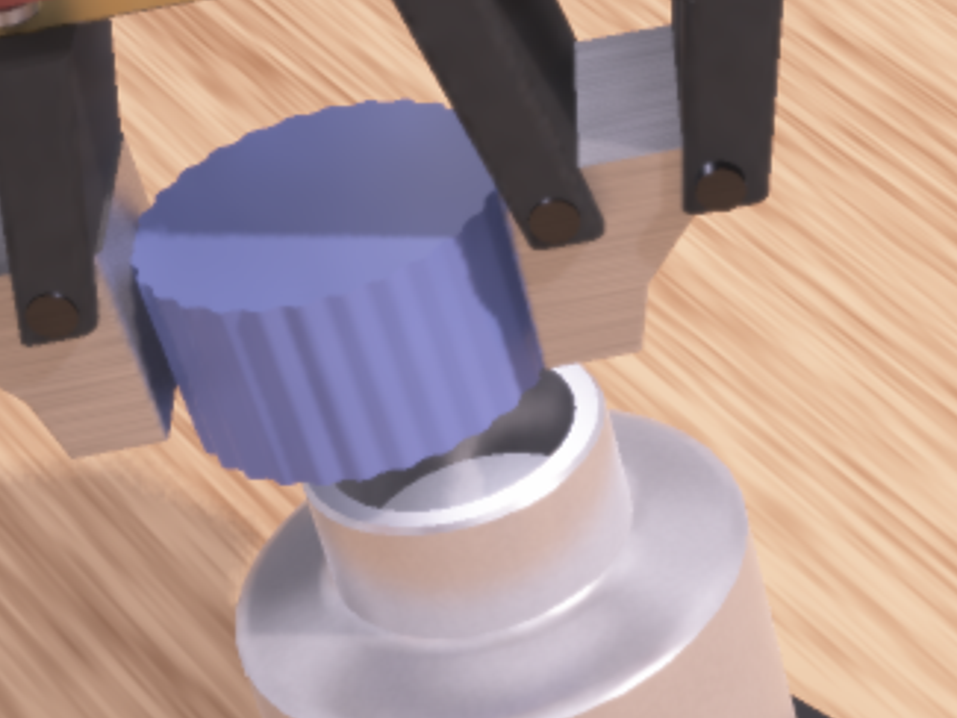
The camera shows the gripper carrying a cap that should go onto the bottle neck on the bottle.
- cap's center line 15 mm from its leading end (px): (330, 242)
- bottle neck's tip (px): (450, 430)
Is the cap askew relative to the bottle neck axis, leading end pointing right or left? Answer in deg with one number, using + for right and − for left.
2
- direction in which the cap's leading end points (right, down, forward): [0.18, 0.81, 0.55]
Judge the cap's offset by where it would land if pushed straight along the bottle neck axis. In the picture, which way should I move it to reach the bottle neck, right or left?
right
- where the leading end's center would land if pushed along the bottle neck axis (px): (398, 440)
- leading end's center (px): (376, 370)
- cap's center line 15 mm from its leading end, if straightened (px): (336, 243)
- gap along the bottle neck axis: 8.6 mm
